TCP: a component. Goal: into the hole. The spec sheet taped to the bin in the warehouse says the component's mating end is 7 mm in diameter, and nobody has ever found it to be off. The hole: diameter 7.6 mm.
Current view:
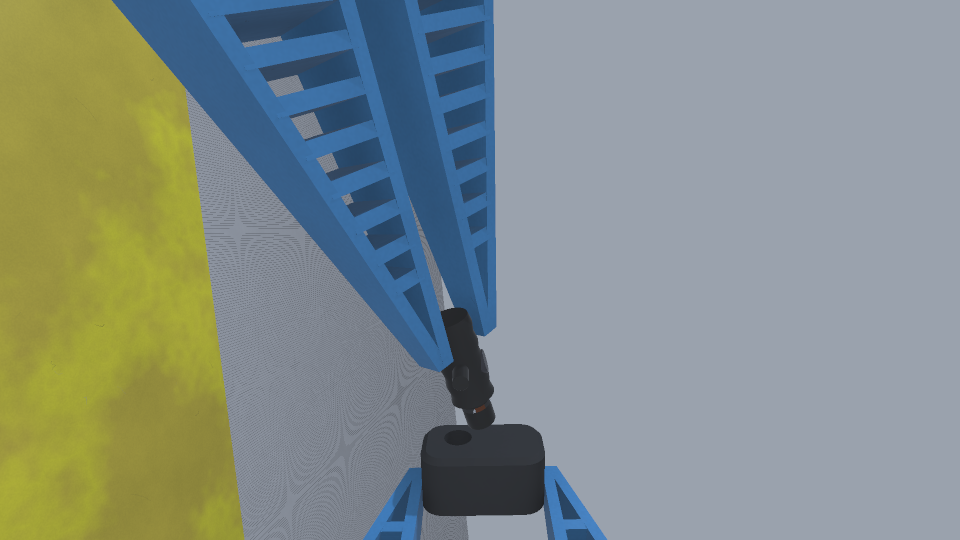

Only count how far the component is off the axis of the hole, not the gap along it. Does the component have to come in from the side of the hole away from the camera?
No
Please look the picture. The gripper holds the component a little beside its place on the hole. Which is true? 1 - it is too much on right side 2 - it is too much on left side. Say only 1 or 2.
1
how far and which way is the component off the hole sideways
6.2 mm right
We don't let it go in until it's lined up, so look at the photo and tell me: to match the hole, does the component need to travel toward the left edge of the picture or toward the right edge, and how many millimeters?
Toward the left edge, 6.2 mm
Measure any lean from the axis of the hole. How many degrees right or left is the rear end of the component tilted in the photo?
15.5° left.
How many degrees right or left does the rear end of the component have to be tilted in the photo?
15.5° right.
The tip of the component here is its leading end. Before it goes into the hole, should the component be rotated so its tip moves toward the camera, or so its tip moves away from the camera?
It should be rotated so its tip moves toward the camera.
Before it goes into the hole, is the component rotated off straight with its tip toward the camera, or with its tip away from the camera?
It's rotated with its tip away from the camera.
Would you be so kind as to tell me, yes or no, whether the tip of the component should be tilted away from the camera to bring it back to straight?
No
